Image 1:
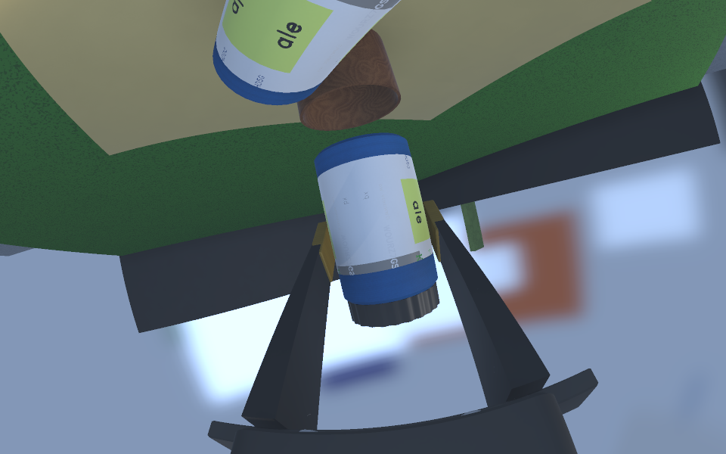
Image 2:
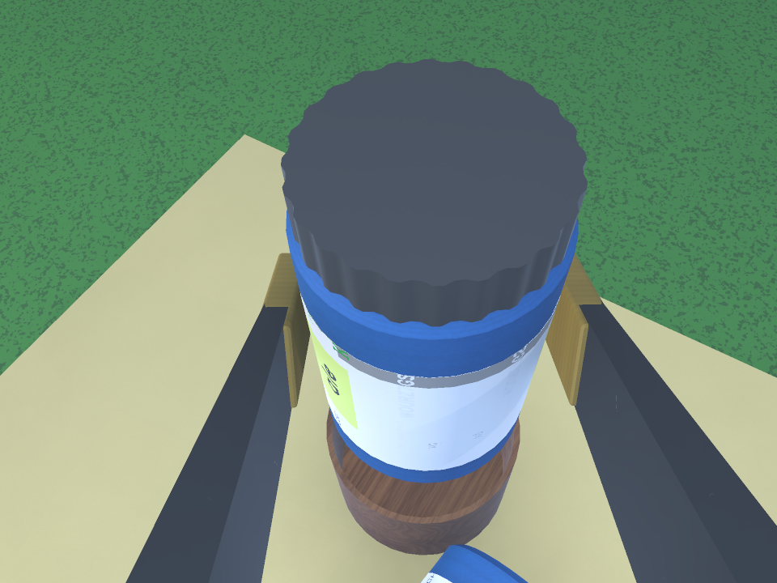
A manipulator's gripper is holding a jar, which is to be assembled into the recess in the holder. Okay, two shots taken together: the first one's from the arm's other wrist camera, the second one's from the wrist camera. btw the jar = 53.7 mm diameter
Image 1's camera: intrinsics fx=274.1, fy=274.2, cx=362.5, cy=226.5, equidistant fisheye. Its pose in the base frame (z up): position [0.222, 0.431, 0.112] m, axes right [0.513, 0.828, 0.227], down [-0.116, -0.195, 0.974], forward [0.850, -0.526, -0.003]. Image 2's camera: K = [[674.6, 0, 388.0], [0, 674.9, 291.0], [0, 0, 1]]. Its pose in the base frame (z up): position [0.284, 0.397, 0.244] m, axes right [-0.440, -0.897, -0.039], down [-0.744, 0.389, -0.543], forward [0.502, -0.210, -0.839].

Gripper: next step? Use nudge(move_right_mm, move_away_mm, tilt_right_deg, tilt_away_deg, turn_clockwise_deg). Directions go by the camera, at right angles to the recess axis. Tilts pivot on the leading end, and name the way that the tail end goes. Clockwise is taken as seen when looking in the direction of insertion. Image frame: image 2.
nudge(-0.3, 0.2, -1, 0, 0)
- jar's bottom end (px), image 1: (360, 149)
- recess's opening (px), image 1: (351, 109)
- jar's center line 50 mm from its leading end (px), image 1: (379, 236)
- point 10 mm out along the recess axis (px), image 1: (354, 124)
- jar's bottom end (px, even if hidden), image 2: (424, 390)
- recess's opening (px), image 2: (422, 424)
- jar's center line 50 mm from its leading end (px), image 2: (427, 295)
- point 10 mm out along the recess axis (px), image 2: (422, 412)
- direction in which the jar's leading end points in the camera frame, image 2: [0.03, 0.54, 0.84]
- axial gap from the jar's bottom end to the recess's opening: 26 mm
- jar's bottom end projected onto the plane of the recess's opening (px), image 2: (423, 425)
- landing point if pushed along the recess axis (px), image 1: (350, 109)
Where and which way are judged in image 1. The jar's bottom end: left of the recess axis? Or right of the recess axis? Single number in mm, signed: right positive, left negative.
0
